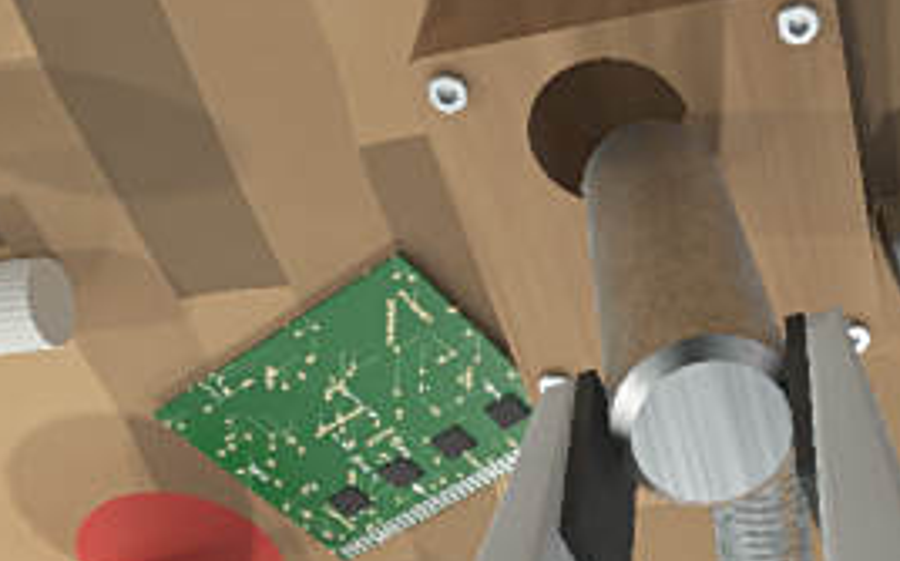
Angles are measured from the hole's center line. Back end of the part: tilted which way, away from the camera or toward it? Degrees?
Toward the camera, 13°
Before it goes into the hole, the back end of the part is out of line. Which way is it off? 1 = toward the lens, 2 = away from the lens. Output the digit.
1
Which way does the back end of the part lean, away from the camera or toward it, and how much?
Toward the camera, 13 degrees.
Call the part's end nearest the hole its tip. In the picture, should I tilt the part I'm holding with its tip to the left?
No
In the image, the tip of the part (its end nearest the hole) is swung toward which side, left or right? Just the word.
left
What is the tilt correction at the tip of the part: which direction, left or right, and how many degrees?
Right, 5°
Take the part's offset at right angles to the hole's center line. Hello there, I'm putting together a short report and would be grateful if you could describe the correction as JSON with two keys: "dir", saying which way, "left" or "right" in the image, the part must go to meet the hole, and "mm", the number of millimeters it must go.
{"dir": "left", "mm": 6.5}
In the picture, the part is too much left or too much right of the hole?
Too much right
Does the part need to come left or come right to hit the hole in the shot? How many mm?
Left, 6.5 mm
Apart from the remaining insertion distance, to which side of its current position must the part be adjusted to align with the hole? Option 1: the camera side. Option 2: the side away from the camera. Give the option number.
1
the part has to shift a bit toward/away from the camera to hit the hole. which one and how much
toward, 6.1 mm
